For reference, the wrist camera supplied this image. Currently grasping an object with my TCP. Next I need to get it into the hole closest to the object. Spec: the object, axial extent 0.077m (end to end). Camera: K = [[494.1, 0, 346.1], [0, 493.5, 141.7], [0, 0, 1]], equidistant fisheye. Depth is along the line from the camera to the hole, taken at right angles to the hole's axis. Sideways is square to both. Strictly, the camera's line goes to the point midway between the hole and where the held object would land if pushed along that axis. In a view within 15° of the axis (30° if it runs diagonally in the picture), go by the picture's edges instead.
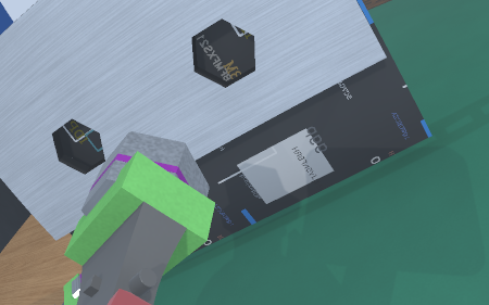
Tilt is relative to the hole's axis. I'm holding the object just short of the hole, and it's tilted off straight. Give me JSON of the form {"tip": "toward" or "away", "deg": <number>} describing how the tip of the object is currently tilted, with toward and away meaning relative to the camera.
{"tip": "toward", "deg": 10.1}
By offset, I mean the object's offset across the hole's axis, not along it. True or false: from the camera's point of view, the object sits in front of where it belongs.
False
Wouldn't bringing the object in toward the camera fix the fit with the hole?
Yes
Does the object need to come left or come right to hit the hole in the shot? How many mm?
Right, 3 mm
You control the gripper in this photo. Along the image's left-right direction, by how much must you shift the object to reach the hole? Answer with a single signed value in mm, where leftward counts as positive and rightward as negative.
-3 mm
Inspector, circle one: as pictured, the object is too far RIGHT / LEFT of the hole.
Left
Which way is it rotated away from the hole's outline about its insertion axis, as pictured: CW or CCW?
CCW
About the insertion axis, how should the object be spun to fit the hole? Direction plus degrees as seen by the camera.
CW 16.3°
